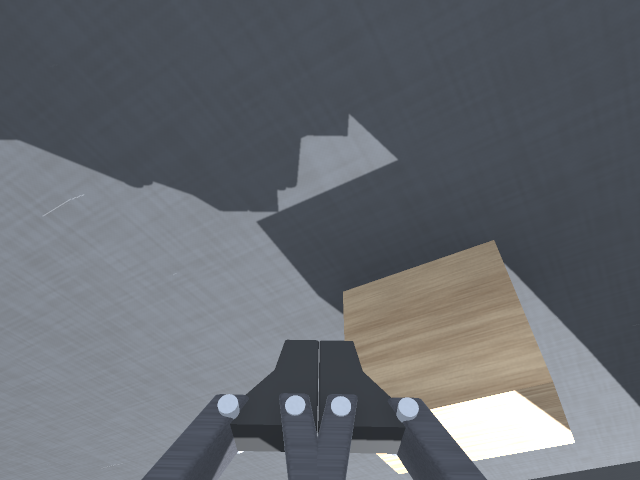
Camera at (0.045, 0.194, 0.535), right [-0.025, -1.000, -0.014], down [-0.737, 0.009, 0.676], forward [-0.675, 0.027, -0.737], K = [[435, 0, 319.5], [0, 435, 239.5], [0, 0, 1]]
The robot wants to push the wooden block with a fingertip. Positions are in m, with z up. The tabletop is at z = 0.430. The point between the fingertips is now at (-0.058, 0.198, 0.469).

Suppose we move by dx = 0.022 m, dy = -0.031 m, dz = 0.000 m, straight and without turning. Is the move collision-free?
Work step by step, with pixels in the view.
Path of the gripper's tip: (319, 355) to (448, 302)
Height above the table: 0.039 m to 0.039 m
Nothing is in the way.
Answer: Yes

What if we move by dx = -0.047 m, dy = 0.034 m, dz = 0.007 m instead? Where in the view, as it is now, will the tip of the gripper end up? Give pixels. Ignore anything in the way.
(222, 452)

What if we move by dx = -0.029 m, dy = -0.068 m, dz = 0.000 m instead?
(536, 407)

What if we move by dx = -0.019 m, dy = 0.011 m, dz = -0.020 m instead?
(288, 335)

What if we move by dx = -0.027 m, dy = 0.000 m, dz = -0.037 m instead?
(322, 310)
